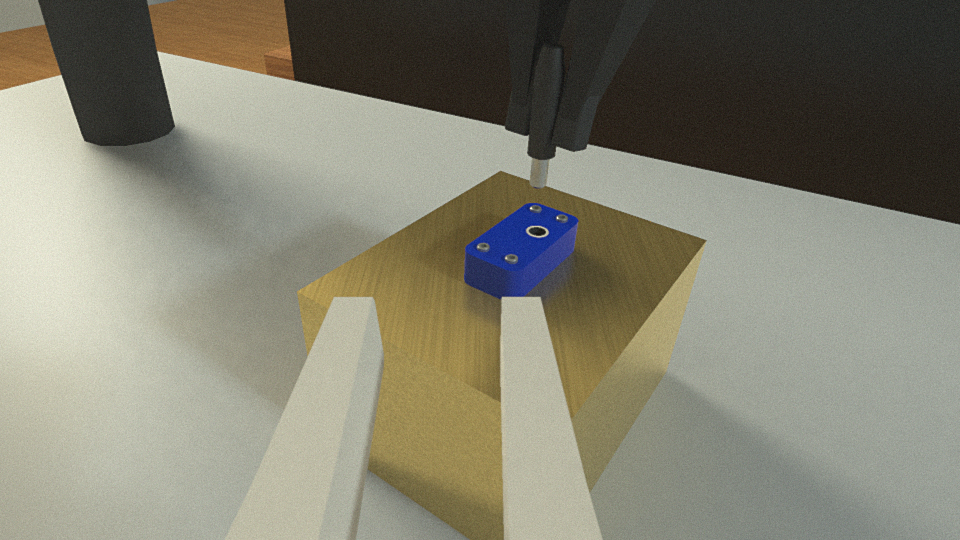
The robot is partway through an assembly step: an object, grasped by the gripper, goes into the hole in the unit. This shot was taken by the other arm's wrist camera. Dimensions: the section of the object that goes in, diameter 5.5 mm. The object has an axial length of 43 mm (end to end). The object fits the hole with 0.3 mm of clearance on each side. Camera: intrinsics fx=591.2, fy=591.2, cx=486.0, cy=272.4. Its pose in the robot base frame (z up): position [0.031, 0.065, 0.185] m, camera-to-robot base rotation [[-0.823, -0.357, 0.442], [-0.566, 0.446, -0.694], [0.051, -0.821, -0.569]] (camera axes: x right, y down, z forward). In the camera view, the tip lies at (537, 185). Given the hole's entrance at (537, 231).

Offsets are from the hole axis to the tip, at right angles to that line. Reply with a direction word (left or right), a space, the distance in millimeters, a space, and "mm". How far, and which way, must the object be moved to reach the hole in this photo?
right 1.6 mm
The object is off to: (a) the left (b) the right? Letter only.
a
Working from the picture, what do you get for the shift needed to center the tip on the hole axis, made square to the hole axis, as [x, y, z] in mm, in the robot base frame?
[-0.2, -3.2, 0.0]
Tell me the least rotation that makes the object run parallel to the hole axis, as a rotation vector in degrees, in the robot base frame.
[0, 0, 0]
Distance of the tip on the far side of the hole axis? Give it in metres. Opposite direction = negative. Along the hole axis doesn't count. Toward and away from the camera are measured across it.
-0.0028
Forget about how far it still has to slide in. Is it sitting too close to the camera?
Yes
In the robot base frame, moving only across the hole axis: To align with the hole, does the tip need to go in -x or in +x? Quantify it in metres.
-x, 0.0002 m
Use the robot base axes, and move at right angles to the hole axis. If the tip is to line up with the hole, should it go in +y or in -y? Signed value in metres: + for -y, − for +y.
0.0032
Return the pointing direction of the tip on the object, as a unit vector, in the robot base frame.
[0.00, 0.00, -1.00]
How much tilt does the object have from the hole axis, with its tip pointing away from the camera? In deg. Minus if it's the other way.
0
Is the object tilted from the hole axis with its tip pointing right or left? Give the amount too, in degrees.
0°
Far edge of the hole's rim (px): (537, 227)
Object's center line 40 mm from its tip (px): (551, 58)
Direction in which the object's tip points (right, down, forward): [-0.05, 0.82, 0.57]
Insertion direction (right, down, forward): [-0.05, 0.82, 0.57]
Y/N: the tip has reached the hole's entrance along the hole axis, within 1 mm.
No
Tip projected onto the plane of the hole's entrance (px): (532, 235)
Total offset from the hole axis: 0.0032 m
